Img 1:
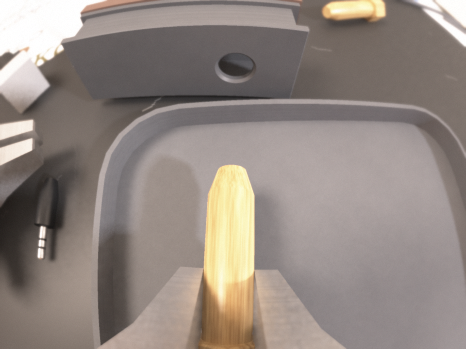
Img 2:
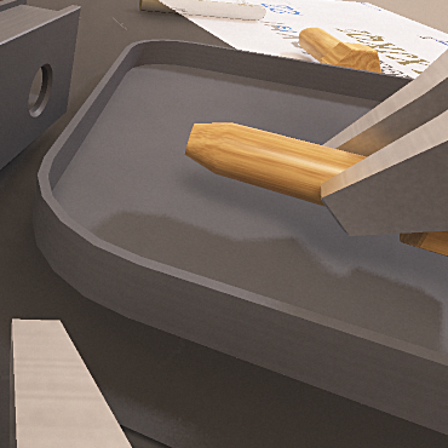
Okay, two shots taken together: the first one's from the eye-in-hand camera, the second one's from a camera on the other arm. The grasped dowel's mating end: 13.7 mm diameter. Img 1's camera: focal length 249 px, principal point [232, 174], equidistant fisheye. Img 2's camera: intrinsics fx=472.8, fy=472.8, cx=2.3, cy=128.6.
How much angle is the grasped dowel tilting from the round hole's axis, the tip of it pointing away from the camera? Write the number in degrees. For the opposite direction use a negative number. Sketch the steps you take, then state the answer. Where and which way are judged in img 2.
If it were straight, the grasped dowel would be seen about 86° from end-on
It's seen about 86° from end-on
Its tail end leans 86 - 86 = 0°
Answer: 0
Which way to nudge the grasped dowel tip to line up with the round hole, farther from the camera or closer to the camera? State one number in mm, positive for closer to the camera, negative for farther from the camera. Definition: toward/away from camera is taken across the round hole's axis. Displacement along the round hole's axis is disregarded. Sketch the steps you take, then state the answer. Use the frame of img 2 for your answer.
Img 2: tip at [189, 139], round hole at [41, 90]
Img 1: tip at [232, 171], round hole at [235, 68]
Let g be the gap along the axis, d the offset away from img 2's camera, and s the offset downward in img 2
s ≈ 2.3 mm
In img 2 it looks 41.3 mm out along the axis: 0.93 g + 0.37 d = 41.3
In img 1 it looks -0.1 mm across the axis (right is positive): 0.91 d - 0.41 s = -0.1
Solving: g = 44.0 mm, d = 0.9 mm
Answer: 0.9
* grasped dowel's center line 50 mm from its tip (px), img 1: [226, 340]
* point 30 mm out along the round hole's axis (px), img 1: [233, 129]
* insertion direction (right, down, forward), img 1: [0.03, -0.91, 0.41]
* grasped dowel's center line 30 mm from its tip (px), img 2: [319, 175]
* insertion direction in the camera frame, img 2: [-0.87, -0.27, 0.42]
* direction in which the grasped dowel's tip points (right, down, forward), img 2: [-0.87, -0.27, 0.42]
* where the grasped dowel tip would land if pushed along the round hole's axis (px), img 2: [40, 98]
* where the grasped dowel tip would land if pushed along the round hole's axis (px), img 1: [235, 73]
